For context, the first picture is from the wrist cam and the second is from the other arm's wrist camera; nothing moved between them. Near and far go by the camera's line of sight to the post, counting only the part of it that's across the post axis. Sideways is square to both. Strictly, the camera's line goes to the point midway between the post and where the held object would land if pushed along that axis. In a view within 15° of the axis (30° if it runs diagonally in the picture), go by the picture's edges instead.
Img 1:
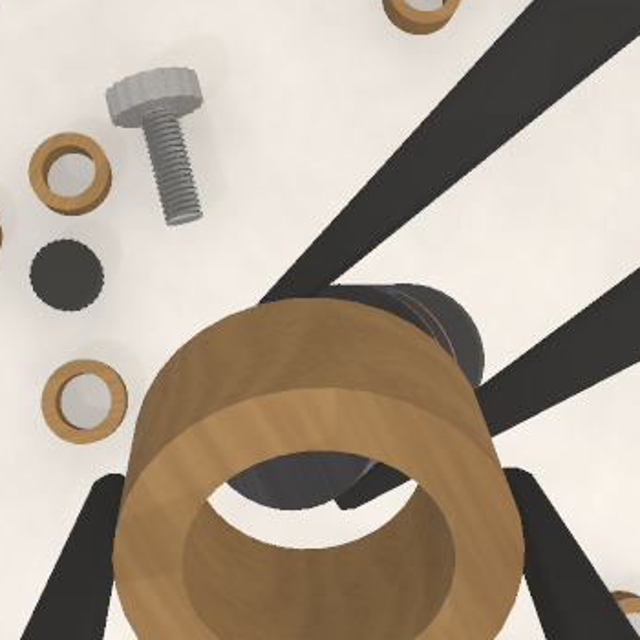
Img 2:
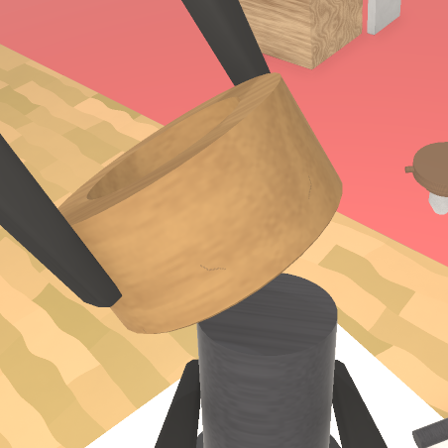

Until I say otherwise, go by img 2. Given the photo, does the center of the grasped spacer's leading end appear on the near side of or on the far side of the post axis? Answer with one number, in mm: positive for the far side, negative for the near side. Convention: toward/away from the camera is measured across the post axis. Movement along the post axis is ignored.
-3
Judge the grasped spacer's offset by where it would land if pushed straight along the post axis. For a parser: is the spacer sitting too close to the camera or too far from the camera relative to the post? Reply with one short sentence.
It is too close to the camera.
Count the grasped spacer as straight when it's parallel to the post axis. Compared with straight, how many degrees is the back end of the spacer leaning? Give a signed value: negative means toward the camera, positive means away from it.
+4.0°
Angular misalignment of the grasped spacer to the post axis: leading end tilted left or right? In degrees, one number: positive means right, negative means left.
30.4
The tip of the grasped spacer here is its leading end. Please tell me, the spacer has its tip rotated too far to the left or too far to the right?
Too far to the right.
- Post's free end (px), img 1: [285, 413]
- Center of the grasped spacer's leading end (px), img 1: [308, 453]
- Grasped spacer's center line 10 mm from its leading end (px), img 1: [314, 525]
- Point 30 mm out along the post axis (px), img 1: [186, 458]
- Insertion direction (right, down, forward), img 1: [0.28, 0.10, 0.95]
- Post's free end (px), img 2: [266, 308]
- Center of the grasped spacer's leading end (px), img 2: [229, 243]
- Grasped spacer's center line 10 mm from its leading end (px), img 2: [185, 179]
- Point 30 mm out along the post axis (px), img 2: [267, 98]
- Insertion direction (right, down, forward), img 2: [0.01, 0.91, 0.41]
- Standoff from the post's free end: 12 mm
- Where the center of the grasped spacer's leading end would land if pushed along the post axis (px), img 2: [231, 322]
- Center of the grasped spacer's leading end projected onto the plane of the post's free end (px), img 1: [336, 435]
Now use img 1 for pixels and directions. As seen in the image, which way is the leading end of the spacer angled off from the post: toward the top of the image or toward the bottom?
top
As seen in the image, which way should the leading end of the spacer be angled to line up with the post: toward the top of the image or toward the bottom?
bottom
